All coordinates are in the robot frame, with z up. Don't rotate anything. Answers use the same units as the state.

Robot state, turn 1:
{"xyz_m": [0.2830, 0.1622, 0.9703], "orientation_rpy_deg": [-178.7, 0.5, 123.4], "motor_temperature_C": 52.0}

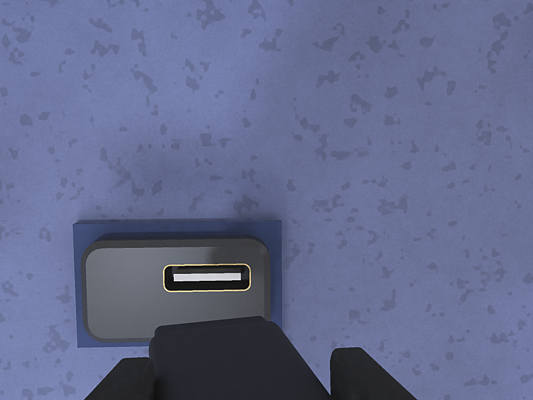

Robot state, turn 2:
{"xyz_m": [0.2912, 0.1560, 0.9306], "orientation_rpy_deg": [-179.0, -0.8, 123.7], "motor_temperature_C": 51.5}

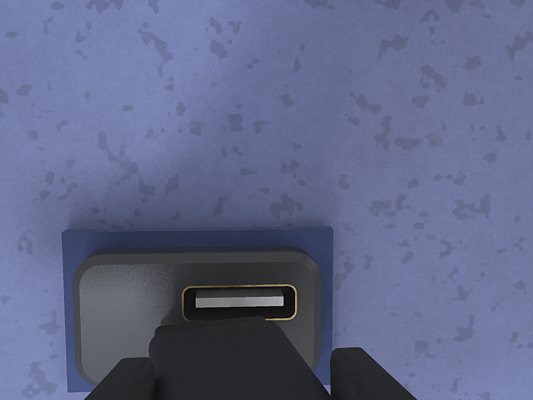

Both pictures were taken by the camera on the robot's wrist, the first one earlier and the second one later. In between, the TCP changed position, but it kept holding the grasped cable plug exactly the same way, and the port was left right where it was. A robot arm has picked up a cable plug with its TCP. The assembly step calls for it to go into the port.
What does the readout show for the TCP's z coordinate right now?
0.9306
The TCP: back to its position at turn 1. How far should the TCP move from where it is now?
[-0.0082, 0.0062, 0.0397]
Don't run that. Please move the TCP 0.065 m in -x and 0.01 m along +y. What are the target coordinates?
[0.2262, 0.1660, 0.9306]
